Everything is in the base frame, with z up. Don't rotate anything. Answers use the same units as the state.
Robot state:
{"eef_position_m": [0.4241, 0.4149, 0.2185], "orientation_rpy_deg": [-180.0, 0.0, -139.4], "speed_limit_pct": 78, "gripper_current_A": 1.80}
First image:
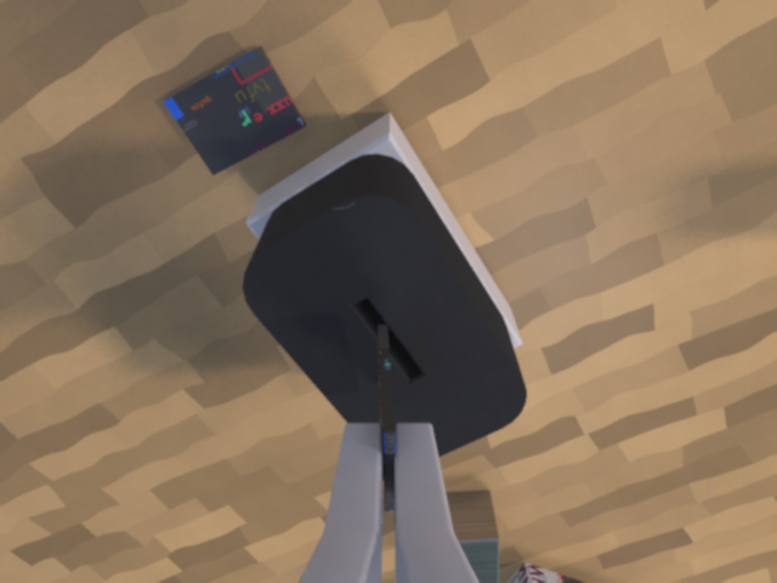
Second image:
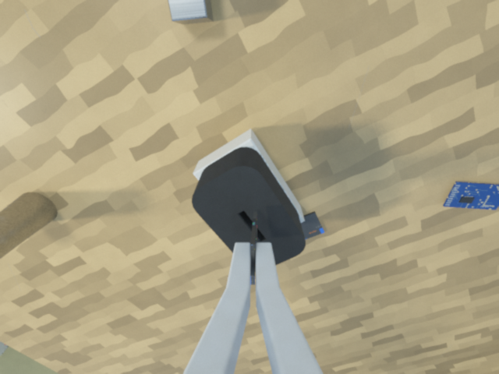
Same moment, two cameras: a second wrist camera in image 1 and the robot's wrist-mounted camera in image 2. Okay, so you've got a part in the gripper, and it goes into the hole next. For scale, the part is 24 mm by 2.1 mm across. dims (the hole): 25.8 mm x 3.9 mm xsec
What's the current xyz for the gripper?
[0.4241, 0.4149, 0.2185]
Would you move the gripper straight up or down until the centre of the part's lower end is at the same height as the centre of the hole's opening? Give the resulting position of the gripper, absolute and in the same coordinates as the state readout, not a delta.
[0.4241, 0.4149, 0.2132]
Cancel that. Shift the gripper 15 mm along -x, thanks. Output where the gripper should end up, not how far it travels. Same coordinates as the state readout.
[0.4091, 0.4149, 0.2185]
